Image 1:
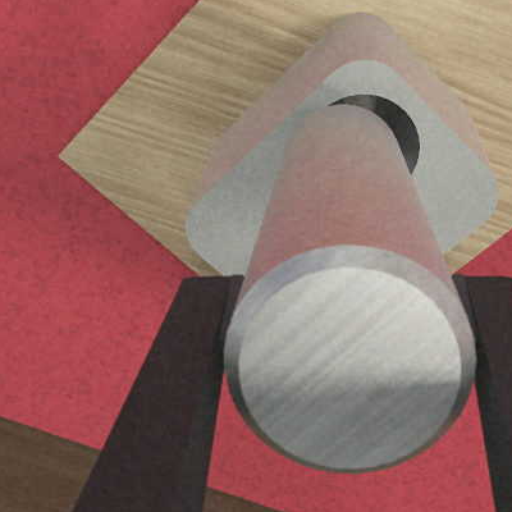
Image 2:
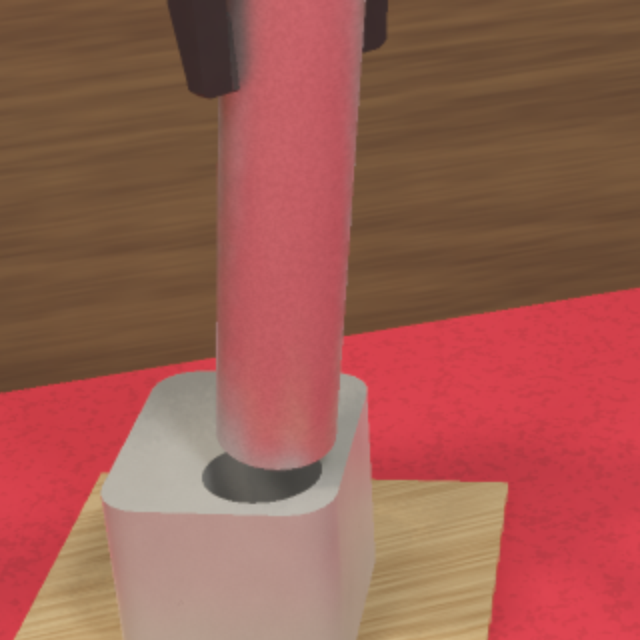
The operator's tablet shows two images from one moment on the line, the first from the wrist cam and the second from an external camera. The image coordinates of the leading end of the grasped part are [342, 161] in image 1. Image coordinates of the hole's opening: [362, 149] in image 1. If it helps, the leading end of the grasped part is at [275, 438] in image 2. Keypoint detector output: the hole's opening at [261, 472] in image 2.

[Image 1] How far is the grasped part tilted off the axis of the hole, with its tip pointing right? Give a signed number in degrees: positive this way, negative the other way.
-1

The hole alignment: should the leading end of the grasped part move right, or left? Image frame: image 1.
Right

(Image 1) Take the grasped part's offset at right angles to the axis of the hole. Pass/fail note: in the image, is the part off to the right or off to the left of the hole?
Off to the left

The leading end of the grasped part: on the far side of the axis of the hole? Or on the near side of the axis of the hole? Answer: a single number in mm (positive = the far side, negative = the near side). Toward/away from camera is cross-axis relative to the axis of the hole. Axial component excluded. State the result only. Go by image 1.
0.2

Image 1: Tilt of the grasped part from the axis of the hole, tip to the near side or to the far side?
Far side

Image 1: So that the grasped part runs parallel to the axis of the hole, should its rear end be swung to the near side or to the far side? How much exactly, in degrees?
Far side, 11 deg
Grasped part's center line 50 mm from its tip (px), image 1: [343, 212]
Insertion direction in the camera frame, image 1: [0.06, -0.49, 0.87]
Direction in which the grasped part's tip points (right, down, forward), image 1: [0.06, -0.31, 0.95]
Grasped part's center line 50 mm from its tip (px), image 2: [282, 261]
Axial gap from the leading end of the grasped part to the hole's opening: 7.4 mm
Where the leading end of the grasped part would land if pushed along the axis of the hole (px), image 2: [278, 464]
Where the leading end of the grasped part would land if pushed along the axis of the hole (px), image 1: [342, 151]
